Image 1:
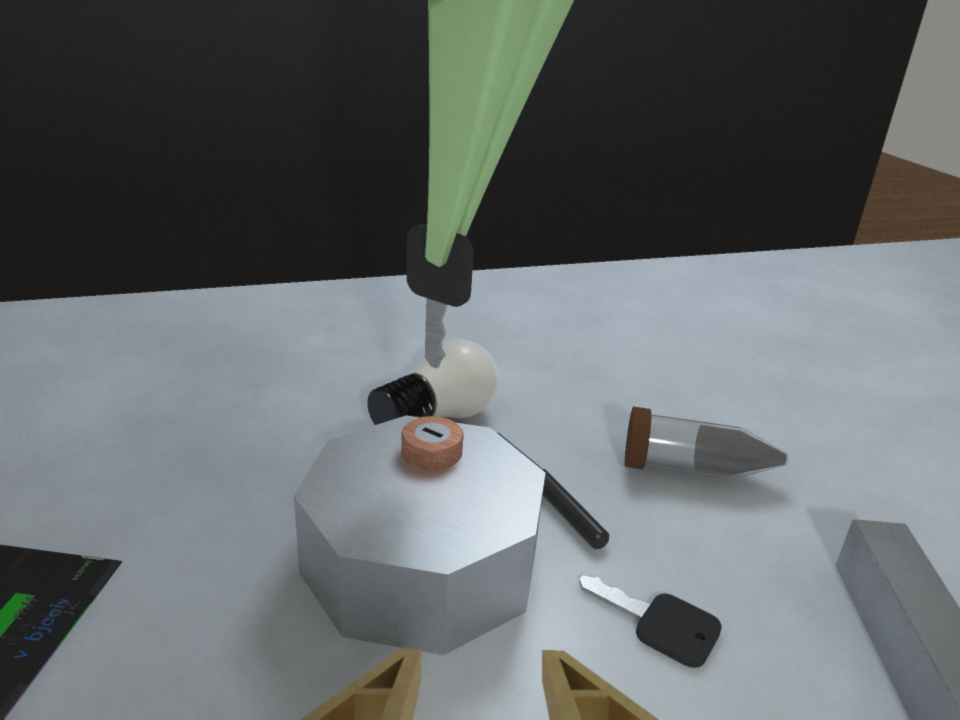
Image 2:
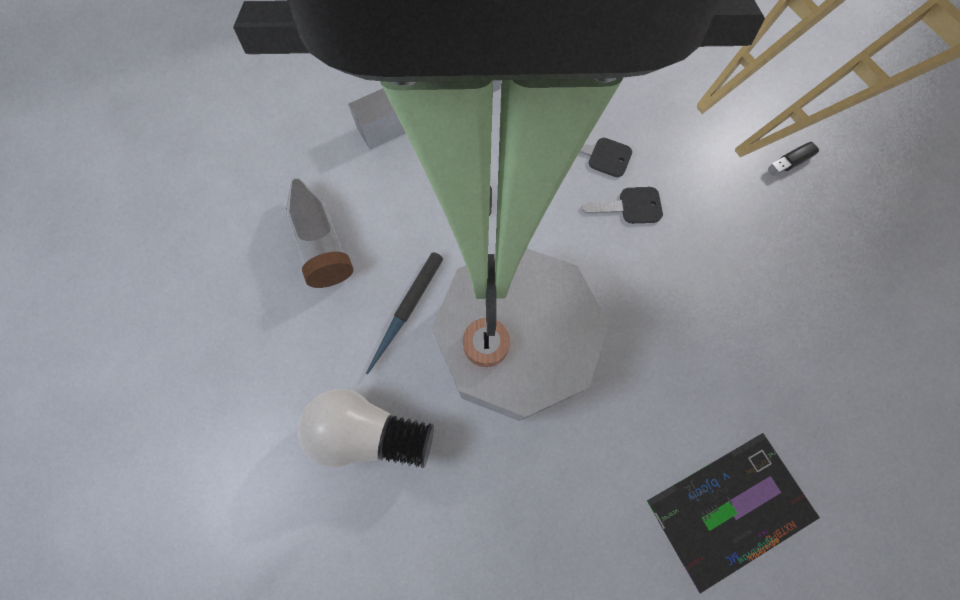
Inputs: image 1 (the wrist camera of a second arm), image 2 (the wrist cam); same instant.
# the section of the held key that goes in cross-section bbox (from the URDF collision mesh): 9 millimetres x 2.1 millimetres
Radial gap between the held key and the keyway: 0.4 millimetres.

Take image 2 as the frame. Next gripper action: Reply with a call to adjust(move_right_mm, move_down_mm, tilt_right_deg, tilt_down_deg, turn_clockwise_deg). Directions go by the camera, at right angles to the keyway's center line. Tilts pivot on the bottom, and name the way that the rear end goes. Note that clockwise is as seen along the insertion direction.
adjust(-0.3, 0.2, 0, 0, 0)
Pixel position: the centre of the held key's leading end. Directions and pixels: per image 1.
(435, 366)
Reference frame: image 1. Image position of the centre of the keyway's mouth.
(432, 432)
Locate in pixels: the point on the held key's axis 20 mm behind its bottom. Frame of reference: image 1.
(436, 321)
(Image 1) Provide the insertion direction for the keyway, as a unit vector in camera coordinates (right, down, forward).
[-0.06, 0.88, 0.48]
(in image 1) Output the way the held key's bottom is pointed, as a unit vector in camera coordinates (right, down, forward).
[-0.06, 0.88, 0.48]
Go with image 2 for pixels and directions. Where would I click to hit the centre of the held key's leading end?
(488, 324)
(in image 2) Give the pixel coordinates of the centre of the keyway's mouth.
(486, 340)
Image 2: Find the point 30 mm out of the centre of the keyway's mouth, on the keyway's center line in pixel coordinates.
(487, 326)
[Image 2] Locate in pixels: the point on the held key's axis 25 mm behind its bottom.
(489, 309)
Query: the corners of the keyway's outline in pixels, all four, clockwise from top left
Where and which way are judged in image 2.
(483, 331), (488, 331), (489, 349), (484, 349)
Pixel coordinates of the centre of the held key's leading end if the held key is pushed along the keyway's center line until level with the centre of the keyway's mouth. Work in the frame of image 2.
(486, 340)
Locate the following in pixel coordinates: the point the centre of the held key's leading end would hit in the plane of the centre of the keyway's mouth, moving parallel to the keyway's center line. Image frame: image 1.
(432, 433)
